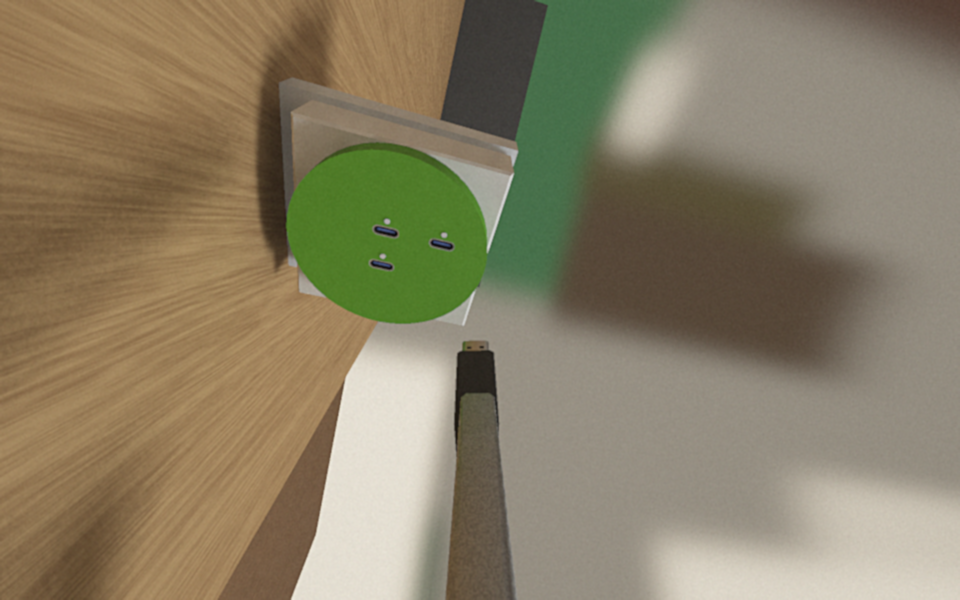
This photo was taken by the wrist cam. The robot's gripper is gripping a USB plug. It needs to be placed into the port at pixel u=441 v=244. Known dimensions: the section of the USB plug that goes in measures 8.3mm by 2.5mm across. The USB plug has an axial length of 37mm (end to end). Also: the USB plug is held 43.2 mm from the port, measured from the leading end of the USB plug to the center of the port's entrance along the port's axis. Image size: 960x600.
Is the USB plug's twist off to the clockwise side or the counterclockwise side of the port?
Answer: counterclockwise
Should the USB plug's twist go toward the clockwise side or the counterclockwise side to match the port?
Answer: clockwise
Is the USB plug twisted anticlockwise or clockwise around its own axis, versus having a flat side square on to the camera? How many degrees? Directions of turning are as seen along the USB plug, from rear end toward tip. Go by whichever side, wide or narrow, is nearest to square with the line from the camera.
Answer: 0°
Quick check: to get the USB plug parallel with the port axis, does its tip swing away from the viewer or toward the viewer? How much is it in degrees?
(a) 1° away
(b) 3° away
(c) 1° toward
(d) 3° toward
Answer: d
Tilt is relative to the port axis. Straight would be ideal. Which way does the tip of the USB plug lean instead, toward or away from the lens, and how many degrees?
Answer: Away from the lens, 3°
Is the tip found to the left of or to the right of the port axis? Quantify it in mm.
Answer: Right, 14.6 mm
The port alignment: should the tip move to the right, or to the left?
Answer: Left
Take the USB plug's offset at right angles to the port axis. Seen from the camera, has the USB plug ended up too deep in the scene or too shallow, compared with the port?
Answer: Too deep
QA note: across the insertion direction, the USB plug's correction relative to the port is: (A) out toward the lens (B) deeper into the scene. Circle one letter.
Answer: A
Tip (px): (475, 343)
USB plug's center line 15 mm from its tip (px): (475, 379)
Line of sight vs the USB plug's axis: 42°
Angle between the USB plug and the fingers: 0°
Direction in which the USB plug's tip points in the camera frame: [-0.02, -0.58, 0.81]
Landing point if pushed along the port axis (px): (477, 265)
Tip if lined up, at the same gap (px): (428, 319)
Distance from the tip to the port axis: 16.6 mm
